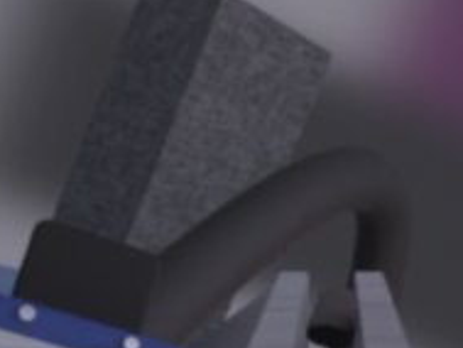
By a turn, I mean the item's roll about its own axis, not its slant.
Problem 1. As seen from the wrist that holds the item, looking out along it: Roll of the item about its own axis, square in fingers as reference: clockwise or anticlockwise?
clockwise
